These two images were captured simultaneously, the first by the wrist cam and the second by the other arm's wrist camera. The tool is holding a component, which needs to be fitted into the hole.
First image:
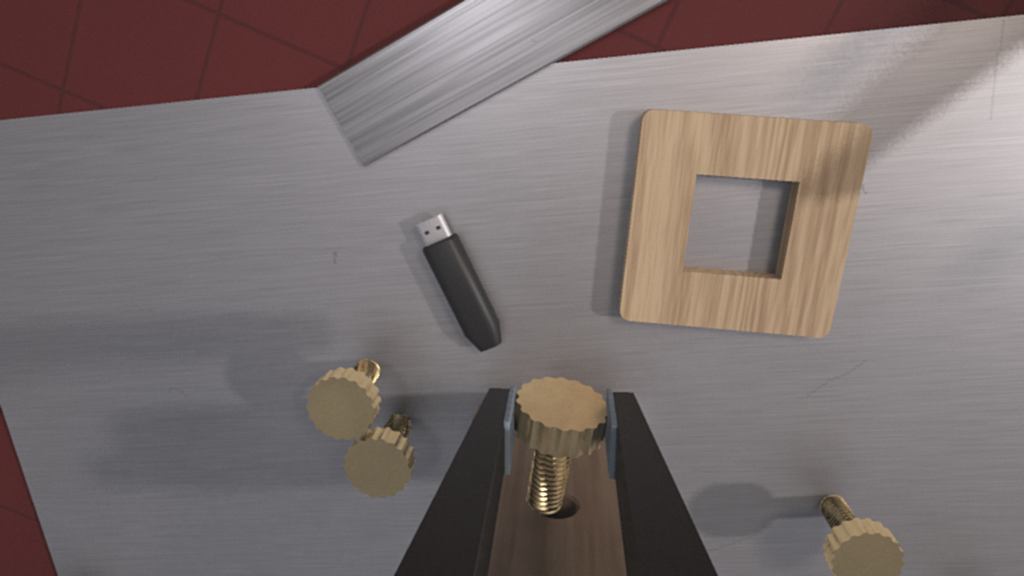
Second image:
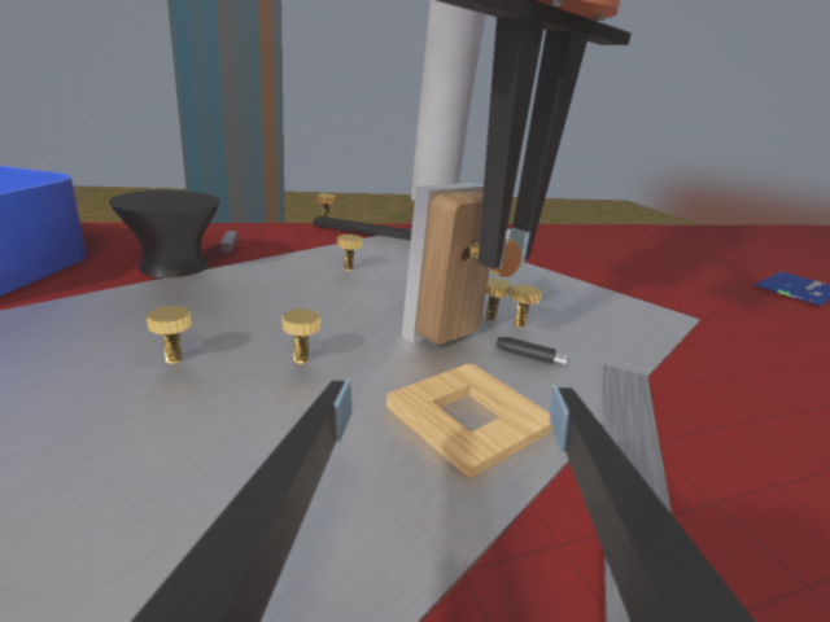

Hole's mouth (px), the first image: (557, 505)
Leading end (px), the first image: (543, 502)
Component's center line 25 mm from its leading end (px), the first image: (561, 407)
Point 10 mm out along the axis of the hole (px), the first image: (558, 465)
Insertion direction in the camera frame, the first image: [0.00, 0.96, 0.29]
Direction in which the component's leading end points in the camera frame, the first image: [-0.13, 0.90, 0.41]
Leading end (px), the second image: (475, 250)
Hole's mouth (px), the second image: (467, 254)
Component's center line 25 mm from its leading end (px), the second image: (507, 259)
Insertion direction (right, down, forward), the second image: [-0.68, -0.36, 0.64]
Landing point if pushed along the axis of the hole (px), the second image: (471, 248)
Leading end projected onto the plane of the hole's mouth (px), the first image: (543, 512)
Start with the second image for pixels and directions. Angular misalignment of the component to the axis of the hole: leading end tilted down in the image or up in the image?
Down
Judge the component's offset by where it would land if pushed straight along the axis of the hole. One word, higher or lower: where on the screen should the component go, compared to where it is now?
lower
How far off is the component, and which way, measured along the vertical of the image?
3.9 mm toward the top
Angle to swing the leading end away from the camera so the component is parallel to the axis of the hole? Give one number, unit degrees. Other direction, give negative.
-10
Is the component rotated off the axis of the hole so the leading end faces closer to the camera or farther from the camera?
Farther
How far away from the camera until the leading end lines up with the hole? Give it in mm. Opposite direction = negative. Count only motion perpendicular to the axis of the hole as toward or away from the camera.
-1.7
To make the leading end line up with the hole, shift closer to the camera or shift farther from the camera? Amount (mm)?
Closer, 1.7 mm
